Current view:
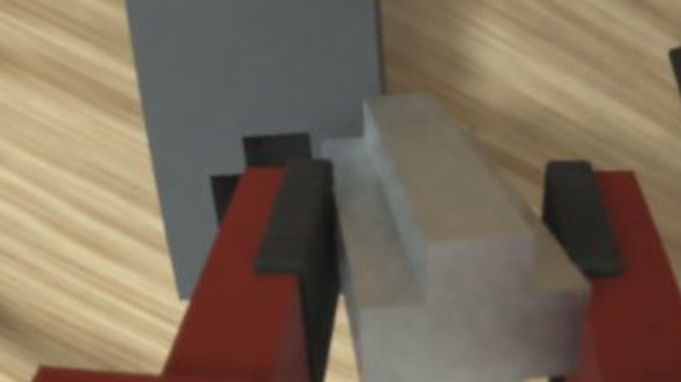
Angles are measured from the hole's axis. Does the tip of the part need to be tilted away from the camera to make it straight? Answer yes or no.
no
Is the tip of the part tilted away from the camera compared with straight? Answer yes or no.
yes
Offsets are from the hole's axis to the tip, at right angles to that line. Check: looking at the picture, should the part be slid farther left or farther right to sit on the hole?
Farther left
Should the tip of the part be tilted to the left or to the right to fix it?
The tip should be tilted to the right.
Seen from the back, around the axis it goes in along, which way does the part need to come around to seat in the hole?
Counterclockwise
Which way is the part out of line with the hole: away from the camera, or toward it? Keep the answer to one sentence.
It is out of line toward the camera.
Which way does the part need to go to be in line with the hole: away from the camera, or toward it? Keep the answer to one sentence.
It needs to go away from the camera.
